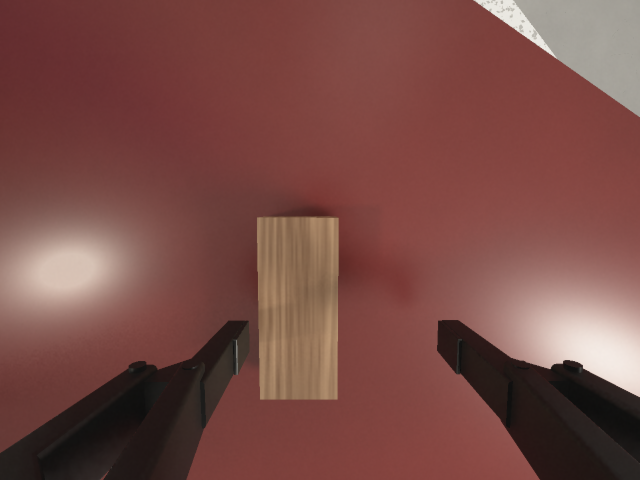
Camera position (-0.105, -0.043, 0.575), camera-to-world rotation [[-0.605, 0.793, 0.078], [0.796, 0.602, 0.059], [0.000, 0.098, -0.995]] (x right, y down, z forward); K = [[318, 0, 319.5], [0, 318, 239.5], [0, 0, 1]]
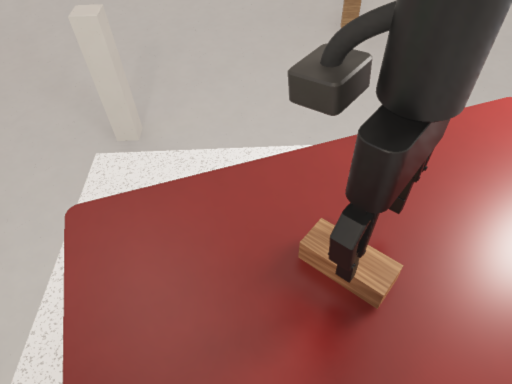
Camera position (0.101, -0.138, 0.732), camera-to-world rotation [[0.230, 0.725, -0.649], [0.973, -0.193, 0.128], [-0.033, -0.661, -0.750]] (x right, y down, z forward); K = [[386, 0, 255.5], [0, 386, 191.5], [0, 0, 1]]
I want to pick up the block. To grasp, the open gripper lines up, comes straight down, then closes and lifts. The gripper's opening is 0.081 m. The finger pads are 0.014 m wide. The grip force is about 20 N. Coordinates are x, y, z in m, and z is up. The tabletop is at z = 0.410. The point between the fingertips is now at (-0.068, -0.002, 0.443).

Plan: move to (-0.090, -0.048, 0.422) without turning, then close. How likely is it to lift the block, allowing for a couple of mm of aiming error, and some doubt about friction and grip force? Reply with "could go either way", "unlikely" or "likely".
likely

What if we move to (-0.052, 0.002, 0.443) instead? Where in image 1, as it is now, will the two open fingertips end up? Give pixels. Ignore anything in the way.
(237, 369) and (423, 369)

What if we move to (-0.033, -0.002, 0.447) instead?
(199, 401) and (389, 401)

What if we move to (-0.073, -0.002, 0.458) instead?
(248, 341) and (459, 341)

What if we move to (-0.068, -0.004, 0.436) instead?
(250, 327) and (428, 327)

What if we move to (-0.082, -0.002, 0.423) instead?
(275, 298) and (440, 297)

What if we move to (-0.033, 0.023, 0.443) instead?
(250, 429) and (432, 429)

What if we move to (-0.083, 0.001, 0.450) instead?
(274, 318) and (473, 318)

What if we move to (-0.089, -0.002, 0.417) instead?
(284, 284) and (444, 283)
